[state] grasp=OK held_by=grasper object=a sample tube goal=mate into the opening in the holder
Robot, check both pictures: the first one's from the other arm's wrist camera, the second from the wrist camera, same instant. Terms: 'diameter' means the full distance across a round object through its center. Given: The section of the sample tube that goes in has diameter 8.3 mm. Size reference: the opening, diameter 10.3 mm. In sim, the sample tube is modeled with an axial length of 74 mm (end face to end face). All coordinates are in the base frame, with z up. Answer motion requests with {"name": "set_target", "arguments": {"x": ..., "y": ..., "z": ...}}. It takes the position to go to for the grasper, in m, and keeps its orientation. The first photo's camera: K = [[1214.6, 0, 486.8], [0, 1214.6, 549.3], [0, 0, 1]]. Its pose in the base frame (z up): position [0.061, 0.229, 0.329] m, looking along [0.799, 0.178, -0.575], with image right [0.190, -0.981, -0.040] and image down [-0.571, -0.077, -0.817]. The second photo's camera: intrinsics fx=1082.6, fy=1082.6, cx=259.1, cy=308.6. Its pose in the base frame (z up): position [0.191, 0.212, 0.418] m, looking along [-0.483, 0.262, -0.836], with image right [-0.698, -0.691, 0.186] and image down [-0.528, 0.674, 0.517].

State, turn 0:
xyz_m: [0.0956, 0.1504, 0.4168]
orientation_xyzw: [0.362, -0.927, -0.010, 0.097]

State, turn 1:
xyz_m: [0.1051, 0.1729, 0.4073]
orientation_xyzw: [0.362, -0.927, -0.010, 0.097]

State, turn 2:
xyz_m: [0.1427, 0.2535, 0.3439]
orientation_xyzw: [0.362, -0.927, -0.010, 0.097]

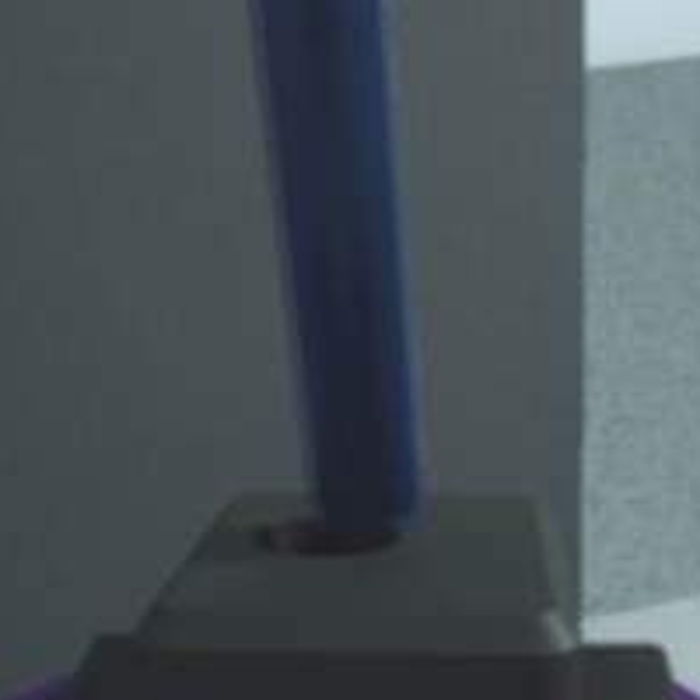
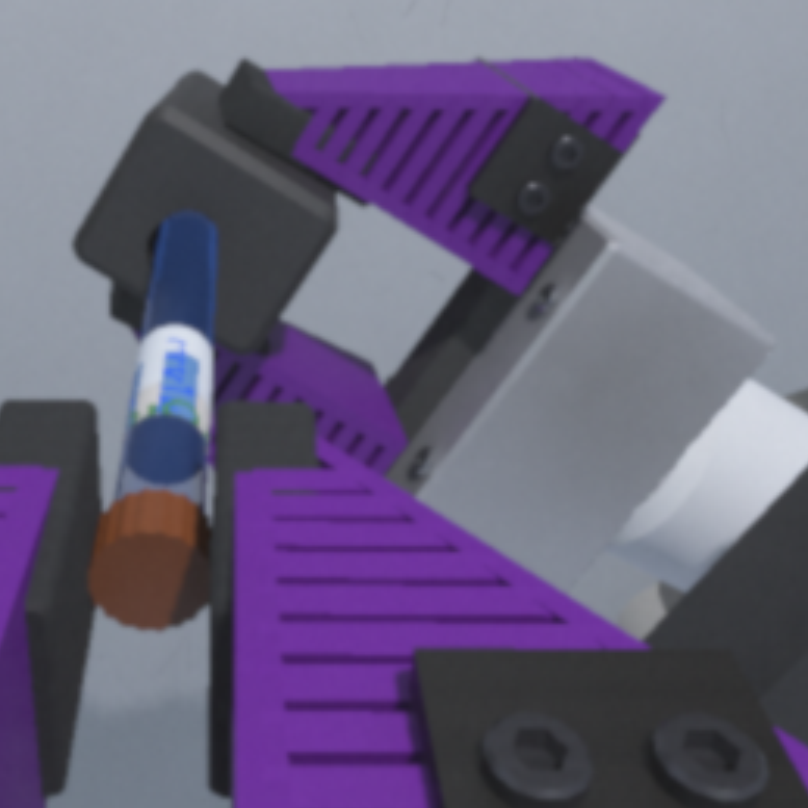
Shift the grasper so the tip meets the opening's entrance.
{"name": "set_target", "arguments": {"x": 0.1413, "y": 0.2564, "z": 0.3432}}

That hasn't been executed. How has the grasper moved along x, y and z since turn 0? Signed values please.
[0.0471, 0.1031, -0.0729]
